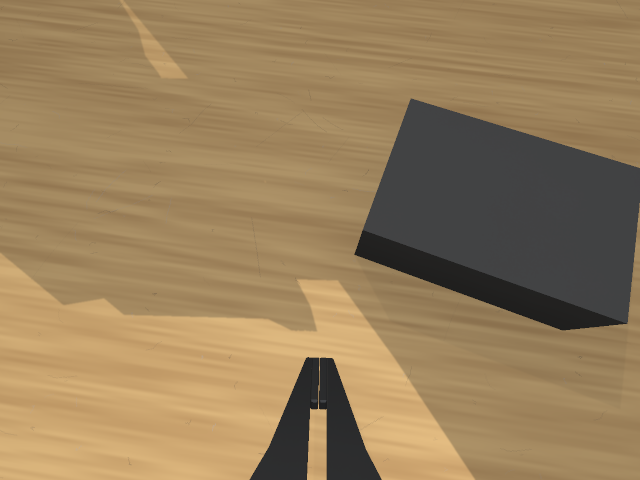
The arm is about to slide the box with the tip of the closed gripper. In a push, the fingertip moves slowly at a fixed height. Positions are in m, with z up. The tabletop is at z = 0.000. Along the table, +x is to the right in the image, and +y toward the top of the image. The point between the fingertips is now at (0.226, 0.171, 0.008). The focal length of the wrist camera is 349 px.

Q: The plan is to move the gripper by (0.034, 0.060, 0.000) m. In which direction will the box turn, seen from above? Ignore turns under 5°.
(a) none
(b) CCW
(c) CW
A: c

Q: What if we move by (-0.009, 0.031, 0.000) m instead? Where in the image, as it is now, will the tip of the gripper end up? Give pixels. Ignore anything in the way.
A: (295, 271)
